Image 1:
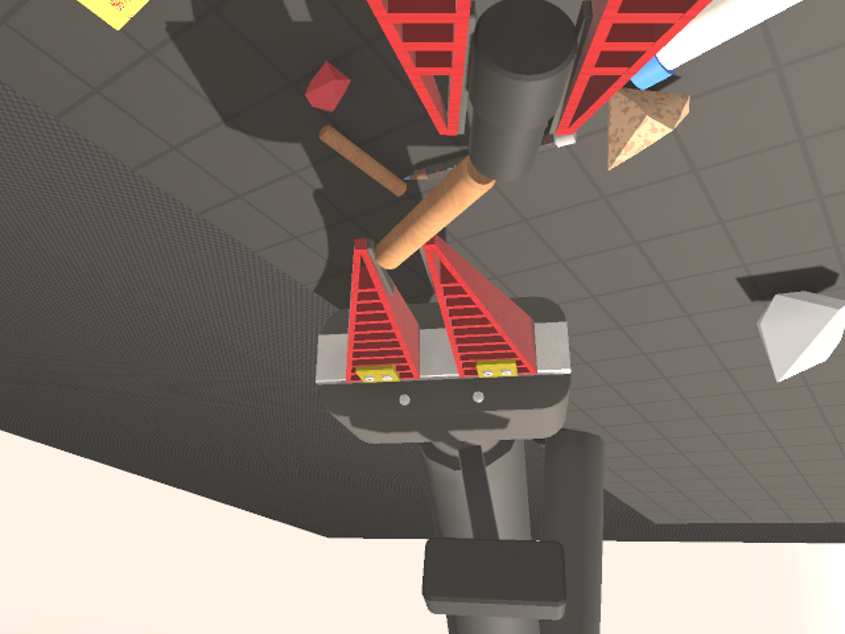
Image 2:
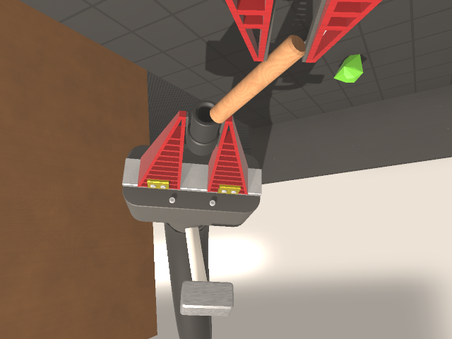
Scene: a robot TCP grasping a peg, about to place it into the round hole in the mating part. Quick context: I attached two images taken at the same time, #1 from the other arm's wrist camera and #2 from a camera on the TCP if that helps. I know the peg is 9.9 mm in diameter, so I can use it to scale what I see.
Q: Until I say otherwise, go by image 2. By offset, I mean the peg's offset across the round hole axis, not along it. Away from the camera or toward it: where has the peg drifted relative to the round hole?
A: Toward it
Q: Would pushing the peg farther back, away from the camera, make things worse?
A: No
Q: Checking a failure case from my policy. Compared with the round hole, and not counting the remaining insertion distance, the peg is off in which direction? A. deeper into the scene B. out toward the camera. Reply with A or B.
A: B
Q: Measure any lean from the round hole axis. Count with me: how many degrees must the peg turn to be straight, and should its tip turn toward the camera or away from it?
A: 7 degrees, away from the camera.
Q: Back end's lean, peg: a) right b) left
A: a
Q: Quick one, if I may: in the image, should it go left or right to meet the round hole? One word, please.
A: left
